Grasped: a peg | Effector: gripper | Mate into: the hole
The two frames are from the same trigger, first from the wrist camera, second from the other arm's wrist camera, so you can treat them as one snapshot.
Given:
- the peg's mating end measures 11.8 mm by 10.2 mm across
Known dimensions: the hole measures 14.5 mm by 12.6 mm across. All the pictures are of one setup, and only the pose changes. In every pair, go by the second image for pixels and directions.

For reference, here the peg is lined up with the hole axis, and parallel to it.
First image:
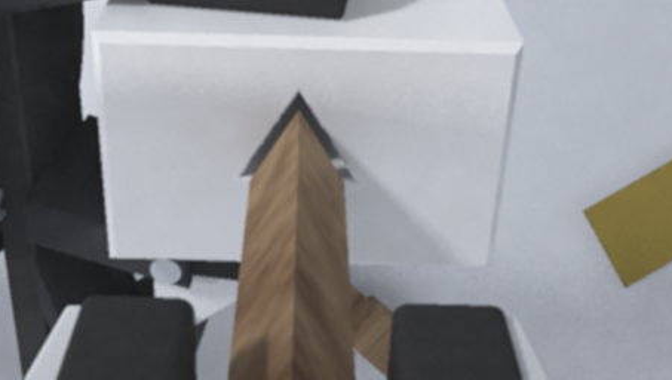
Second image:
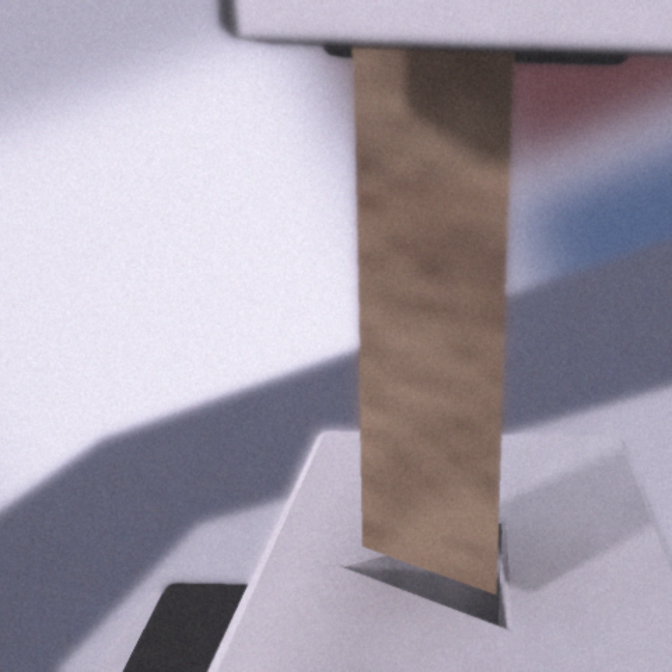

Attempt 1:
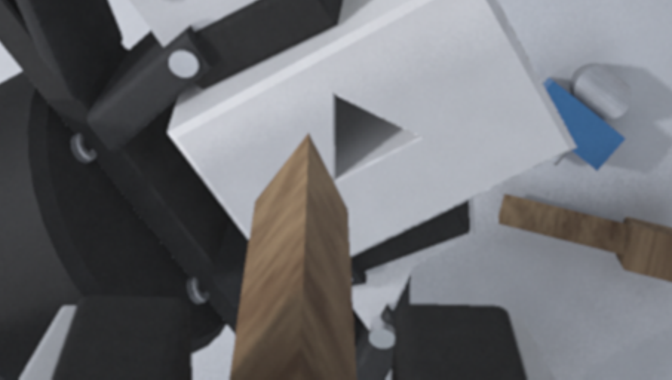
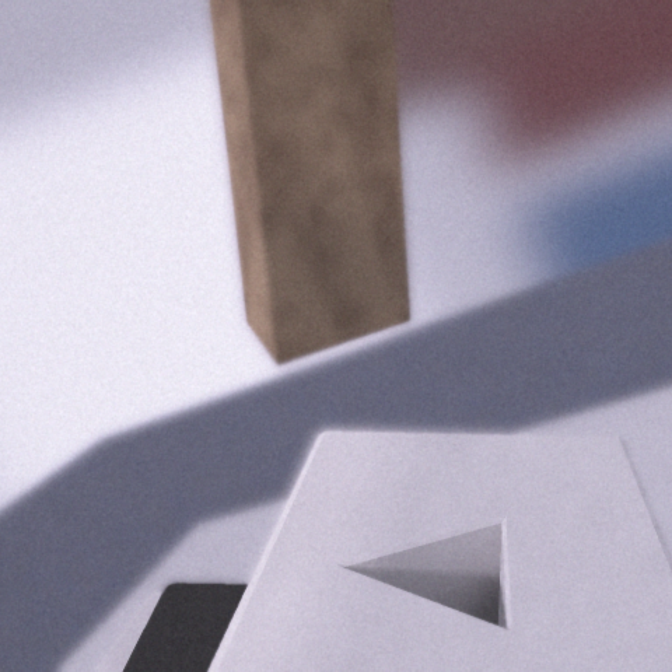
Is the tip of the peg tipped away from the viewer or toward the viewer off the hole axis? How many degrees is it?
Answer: toward, 2 degrees
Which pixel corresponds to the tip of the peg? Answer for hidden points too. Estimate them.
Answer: (313, 335)
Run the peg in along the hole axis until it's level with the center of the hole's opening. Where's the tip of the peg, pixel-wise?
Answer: (322, 598)
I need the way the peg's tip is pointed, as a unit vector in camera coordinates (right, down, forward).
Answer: [0.03, 0.96, 0.27]
